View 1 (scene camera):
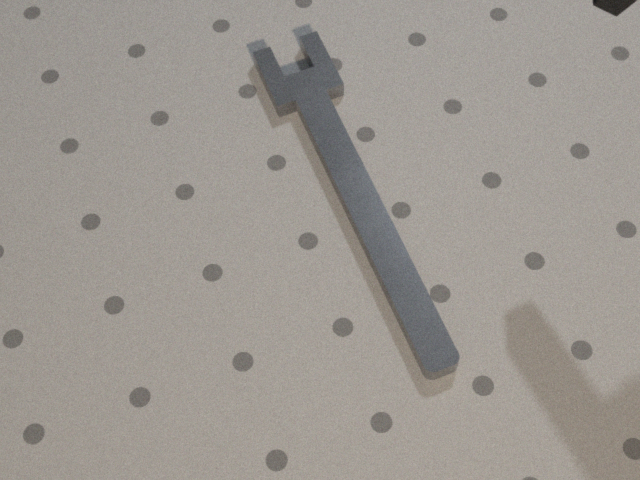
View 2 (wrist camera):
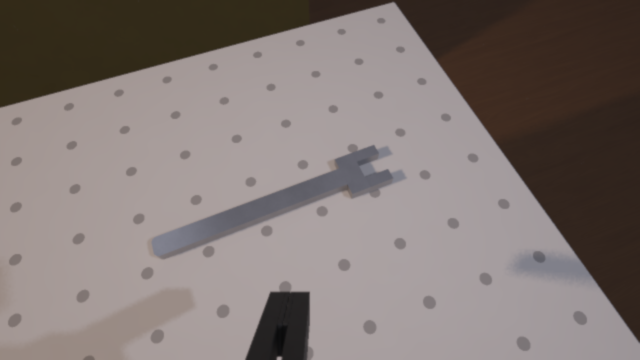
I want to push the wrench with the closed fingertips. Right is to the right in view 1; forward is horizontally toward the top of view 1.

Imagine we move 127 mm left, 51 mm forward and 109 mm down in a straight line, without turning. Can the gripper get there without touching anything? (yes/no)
no
